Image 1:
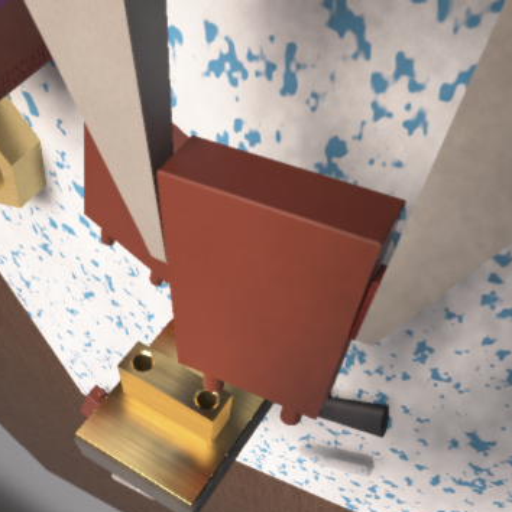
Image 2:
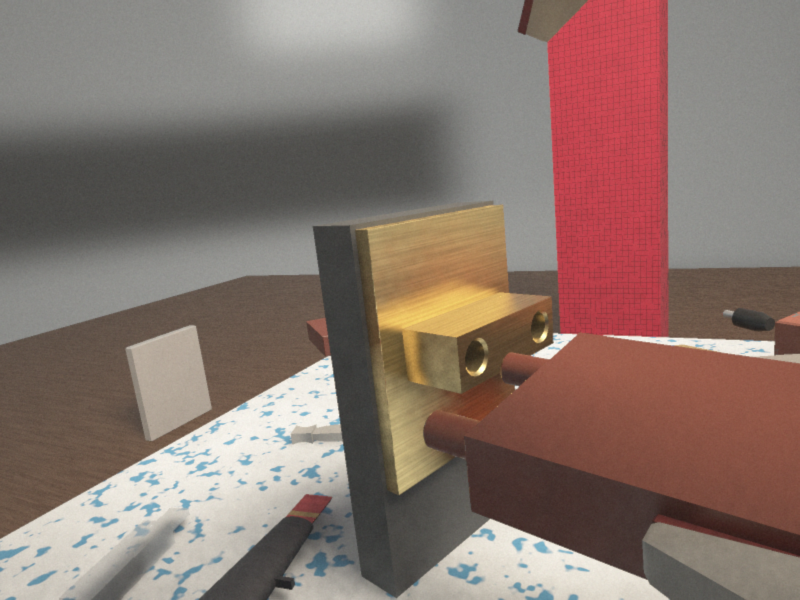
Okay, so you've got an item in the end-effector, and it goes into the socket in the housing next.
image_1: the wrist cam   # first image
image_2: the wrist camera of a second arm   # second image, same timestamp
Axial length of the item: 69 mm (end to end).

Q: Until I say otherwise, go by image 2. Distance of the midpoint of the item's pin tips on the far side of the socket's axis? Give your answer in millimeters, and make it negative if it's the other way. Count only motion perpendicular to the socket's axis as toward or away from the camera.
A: -29

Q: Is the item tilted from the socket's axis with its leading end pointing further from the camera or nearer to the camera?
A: Nearer

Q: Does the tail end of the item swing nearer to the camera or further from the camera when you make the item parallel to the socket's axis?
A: Nearer

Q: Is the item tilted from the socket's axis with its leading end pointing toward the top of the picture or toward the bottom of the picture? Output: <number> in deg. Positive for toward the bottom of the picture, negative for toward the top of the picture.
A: 0

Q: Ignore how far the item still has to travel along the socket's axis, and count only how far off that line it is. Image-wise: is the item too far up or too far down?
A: Too far down

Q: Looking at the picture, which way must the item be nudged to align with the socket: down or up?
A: Up

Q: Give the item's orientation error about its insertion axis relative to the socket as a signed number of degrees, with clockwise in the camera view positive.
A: -4°
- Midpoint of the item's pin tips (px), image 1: (251, 401)
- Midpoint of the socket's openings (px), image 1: (174, 380)
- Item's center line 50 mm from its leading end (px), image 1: (268, 270)
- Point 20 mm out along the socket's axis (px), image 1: (172, 344)
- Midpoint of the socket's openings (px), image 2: (510, 340)
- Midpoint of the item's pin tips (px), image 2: (473, 395)
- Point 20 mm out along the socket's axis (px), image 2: (580, 350)
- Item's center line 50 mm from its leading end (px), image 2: (741, 459)
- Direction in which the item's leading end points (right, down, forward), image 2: [-0.78, -0.10, 0.61]
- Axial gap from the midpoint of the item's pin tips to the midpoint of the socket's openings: 12 mm
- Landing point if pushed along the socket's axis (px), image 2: (432, 385)
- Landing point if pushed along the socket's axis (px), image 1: (247, 418)

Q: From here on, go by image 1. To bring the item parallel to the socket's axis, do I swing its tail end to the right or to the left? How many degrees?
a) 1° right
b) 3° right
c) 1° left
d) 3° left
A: b

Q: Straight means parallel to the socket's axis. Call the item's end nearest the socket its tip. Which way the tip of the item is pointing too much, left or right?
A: It points too much to the right.
